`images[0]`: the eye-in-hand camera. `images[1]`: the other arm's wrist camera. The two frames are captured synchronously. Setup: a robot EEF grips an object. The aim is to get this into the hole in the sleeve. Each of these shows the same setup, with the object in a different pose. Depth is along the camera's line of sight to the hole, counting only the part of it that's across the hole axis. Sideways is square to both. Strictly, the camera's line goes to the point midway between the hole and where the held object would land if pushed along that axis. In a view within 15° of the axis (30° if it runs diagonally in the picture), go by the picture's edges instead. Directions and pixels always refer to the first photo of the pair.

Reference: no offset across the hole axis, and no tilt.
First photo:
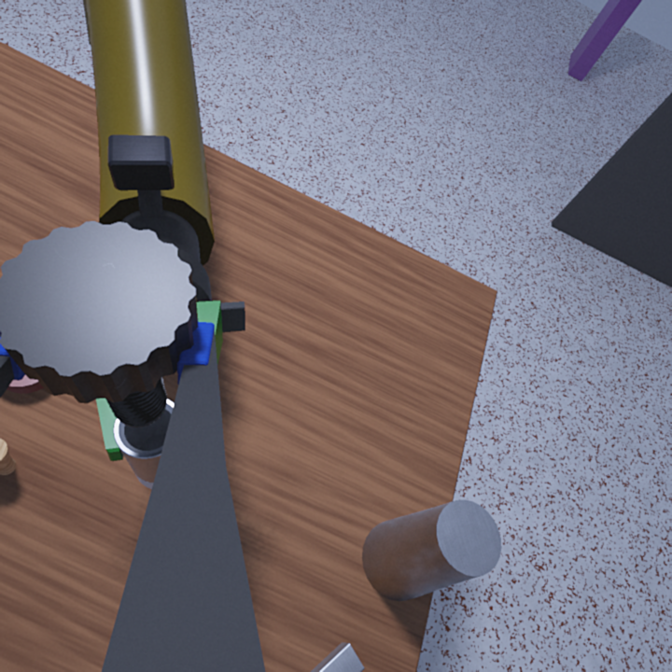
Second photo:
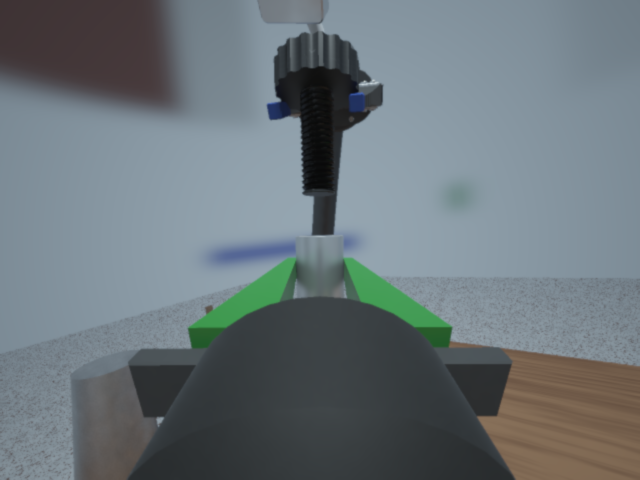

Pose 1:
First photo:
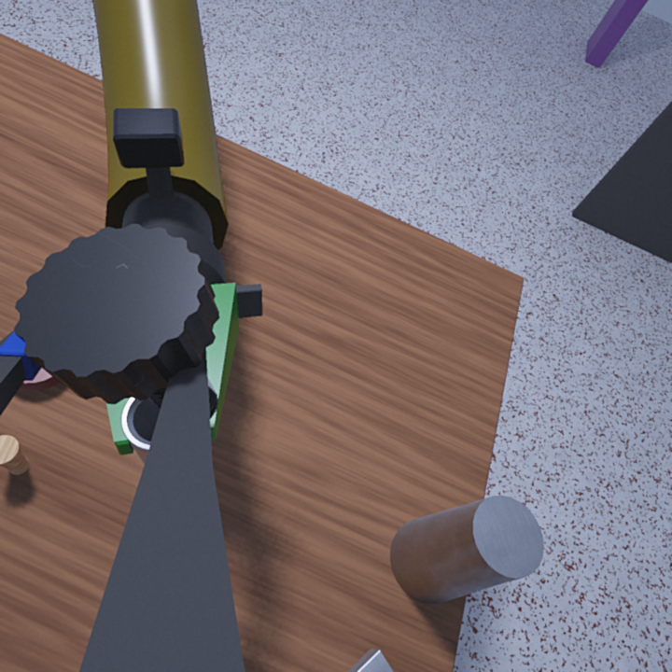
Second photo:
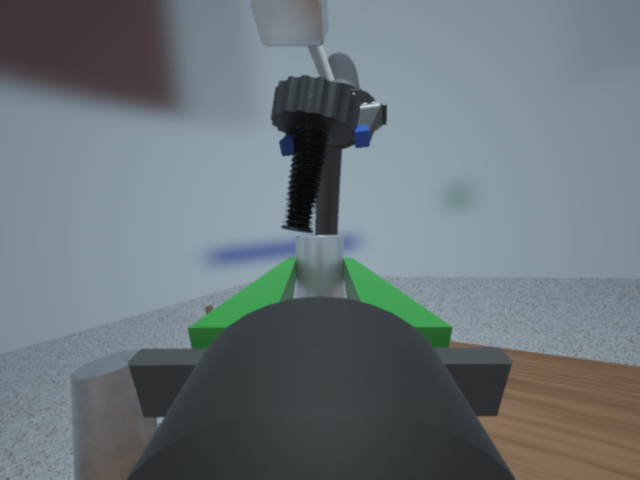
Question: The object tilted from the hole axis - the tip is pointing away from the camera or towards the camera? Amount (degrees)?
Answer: 5° towards
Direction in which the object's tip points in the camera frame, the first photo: [0.03, 0.52, 0.85]

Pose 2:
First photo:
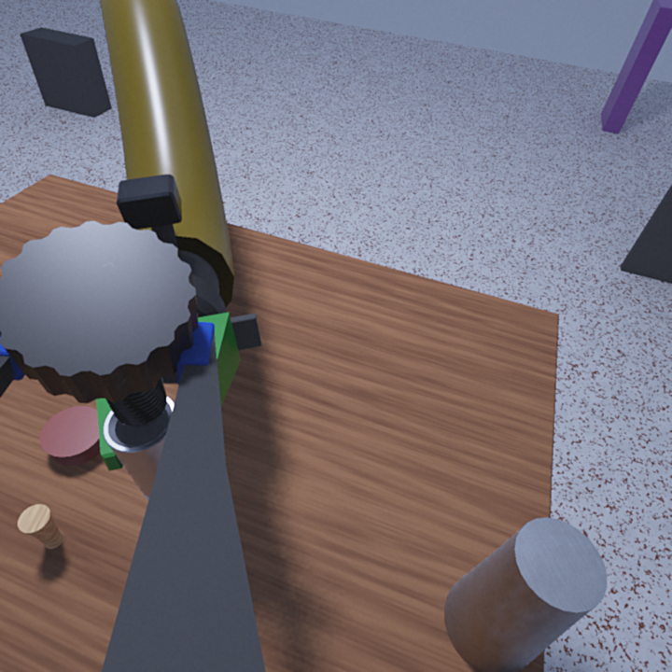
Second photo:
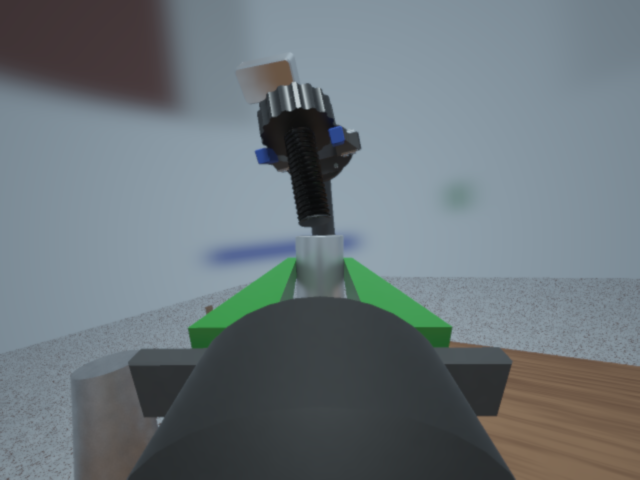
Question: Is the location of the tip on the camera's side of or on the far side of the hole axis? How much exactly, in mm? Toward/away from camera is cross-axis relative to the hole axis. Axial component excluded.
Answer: 0.7 mm to the far side
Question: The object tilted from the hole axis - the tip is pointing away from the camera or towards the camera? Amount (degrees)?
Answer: 17° away
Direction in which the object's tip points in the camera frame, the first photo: [-0.19, 0.51, 0.84]

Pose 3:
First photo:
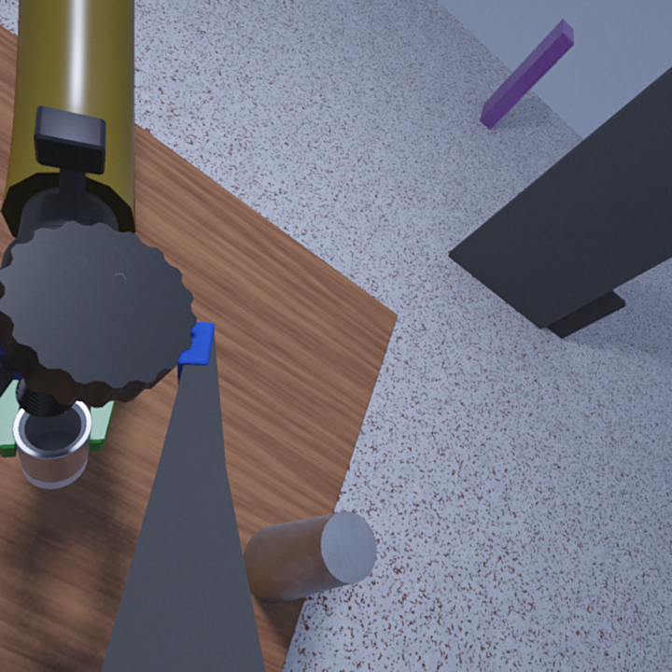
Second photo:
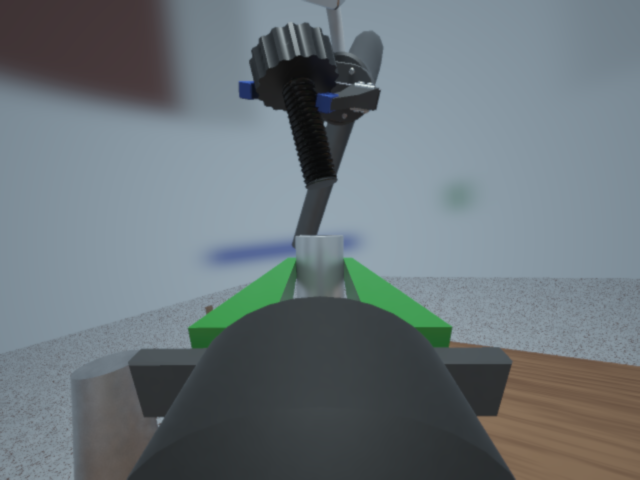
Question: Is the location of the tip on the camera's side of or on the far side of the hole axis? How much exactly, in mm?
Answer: 2.6 mm to the far side
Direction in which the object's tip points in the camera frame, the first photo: [-0.63, 0.41, 0.66]

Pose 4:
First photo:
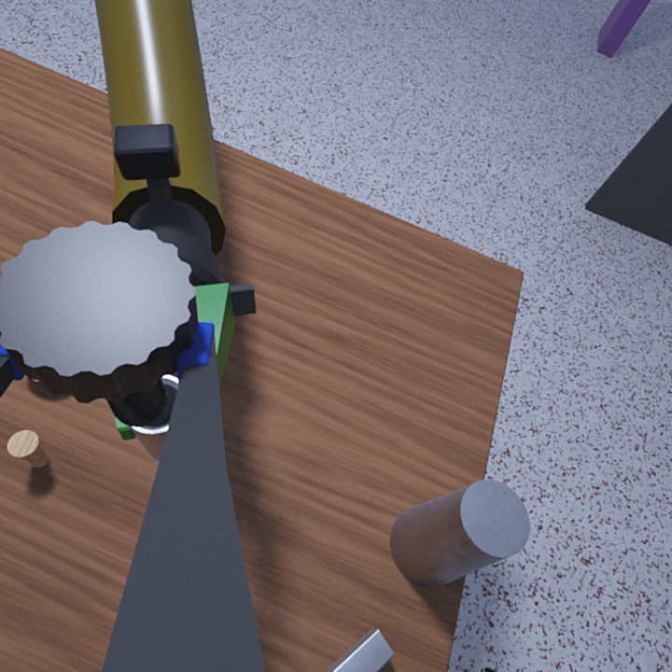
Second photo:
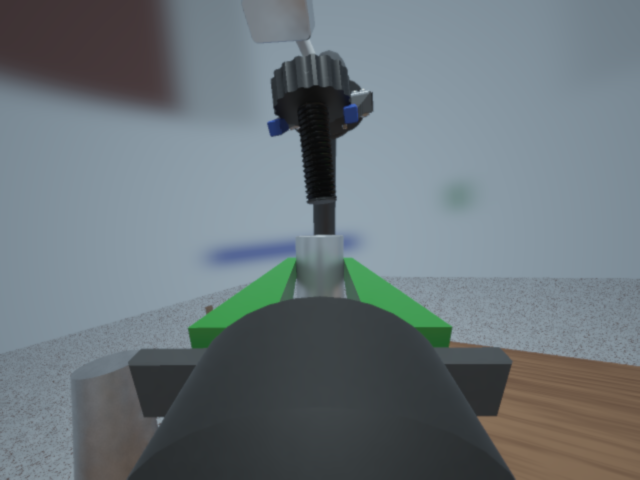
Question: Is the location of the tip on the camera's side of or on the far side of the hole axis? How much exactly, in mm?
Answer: 7.4 mm to the camera's side
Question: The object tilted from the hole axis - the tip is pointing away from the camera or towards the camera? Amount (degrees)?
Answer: 3° away
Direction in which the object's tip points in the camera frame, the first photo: [-0.19, 0.51, 0.84]
